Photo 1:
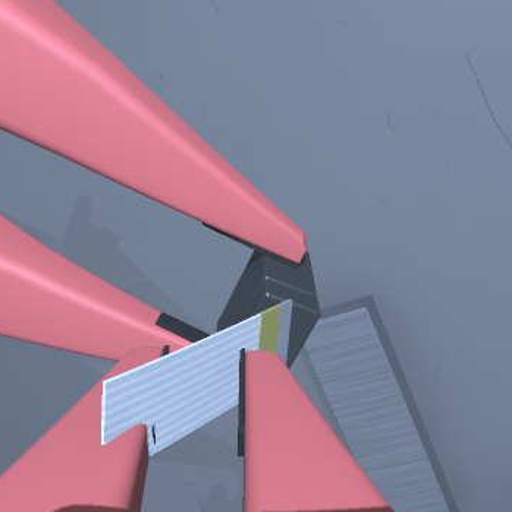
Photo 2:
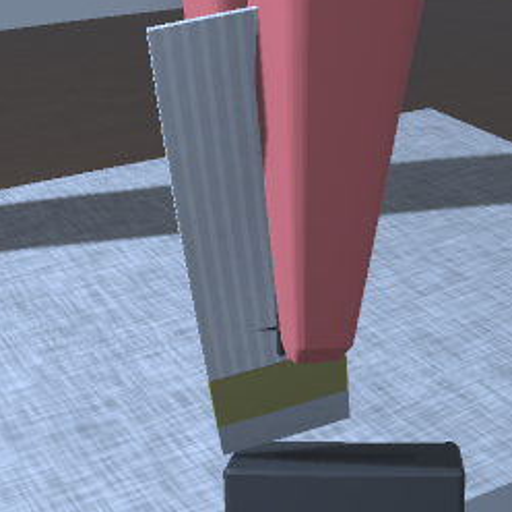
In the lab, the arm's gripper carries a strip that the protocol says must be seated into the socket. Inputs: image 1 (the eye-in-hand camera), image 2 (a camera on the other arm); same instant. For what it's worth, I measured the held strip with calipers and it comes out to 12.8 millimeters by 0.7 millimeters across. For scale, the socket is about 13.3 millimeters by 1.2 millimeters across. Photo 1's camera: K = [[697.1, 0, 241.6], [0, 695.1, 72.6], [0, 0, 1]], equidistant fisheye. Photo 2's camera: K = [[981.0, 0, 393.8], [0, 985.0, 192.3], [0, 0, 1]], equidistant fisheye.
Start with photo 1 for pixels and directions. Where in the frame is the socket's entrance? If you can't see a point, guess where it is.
(264, 355)
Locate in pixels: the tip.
(286, 337)
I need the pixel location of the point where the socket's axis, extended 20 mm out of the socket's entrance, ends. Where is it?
(267, 433)
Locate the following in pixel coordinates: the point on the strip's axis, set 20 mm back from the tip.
(219, 374)
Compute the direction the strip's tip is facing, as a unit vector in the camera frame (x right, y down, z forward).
[0.50, 0.07, 0.86]
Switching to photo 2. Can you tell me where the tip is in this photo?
(286, 434)
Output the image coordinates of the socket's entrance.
(345, 455)
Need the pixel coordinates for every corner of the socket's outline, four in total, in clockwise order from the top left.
(276, 452), (415, 454), (416, 457), (275, 456)
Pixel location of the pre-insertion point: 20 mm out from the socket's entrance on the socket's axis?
(344, 245)
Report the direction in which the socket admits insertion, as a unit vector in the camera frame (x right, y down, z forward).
[0.00, 1.00, 0.04]
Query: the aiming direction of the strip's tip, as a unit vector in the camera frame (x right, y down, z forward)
[0.01, 0.81, 0.58]
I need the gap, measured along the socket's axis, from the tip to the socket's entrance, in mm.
2
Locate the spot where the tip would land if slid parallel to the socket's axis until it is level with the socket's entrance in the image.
(286, 451)
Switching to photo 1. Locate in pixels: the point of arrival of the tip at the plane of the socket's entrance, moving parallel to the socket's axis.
(286, 331)
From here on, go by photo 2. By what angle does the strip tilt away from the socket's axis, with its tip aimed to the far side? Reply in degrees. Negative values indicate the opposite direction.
33
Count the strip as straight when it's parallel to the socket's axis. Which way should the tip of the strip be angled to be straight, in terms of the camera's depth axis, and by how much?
Toward the camera, 33°
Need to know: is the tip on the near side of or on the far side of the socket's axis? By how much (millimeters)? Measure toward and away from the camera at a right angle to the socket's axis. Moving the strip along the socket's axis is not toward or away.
2 mm to the far side
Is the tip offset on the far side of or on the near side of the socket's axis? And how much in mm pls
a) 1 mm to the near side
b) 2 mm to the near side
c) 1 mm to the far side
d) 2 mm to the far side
d
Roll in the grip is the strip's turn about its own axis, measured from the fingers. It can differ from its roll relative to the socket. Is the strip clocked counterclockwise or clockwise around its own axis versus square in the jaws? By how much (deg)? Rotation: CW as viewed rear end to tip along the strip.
4 deg clockwise
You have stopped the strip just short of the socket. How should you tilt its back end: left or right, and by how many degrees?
Right, 3°
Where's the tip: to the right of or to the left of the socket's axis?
Left
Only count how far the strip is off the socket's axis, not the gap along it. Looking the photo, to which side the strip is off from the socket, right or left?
Left
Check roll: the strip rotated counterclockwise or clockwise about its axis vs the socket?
Counterclockwise
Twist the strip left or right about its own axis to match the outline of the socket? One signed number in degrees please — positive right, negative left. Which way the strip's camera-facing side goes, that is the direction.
-22
